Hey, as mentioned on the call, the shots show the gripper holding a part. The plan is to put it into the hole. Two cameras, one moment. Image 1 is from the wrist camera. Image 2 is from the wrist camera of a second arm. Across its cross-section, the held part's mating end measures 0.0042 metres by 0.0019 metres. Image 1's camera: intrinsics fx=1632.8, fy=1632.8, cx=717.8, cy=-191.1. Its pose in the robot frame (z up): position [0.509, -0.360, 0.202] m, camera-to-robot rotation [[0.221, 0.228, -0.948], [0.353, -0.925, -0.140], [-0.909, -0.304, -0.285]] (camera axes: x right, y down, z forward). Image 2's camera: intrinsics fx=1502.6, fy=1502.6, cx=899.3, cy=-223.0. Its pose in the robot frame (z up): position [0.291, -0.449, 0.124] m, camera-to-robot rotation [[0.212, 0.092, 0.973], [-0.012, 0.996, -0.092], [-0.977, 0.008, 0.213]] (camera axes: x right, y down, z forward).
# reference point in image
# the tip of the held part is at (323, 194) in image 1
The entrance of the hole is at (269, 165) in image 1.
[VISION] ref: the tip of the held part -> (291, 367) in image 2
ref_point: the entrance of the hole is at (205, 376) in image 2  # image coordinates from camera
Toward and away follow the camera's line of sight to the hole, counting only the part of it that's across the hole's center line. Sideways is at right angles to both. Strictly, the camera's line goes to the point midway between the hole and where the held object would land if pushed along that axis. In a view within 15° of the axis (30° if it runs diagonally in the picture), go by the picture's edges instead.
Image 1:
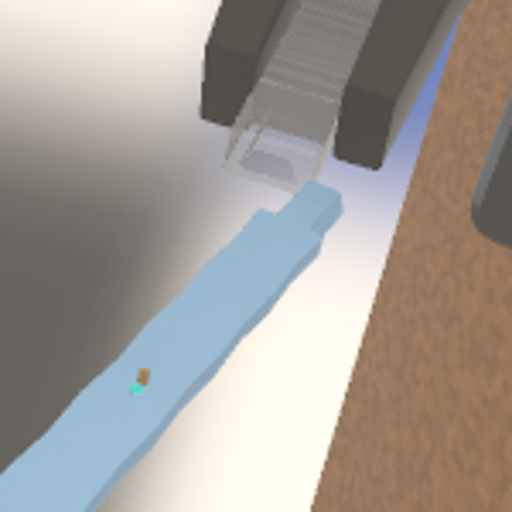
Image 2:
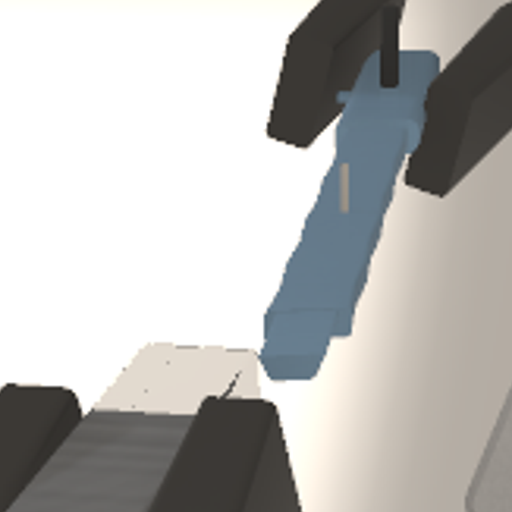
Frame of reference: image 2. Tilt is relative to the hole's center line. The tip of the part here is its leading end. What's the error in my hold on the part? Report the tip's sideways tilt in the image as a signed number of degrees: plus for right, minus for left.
7°

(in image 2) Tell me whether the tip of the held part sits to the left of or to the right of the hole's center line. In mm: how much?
Right, 4.3 mm

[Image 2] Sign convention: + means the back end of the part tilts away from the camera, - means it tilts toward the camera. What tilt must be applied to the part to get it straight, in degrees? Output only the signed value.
-12

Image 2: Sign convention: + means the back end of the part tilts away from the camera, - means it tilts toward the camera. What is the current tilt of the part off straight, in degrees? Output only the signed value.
+12

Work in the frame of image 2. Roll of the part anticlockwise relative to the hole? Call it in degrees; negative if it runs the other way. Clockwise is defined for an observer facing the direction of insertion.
0
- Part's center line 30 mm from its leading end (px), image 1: (104, 433)
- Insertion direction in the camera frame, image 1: [0.08, -0.46, 0.88]
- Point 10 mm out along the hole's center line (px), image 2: (270, 288)
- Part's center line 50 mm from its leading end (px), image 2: (390, 99)
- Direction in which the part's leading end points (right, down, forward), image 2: [0.20, 0.15, -0.97]
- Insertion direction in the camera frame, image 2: [-0.02, 0.24, -0.97]
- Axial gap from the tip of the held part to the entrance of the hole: 1.5 mm
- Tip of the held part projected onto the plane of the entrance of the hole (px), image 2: (282, 382)
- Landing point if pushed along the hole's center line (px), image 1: (328, 182)
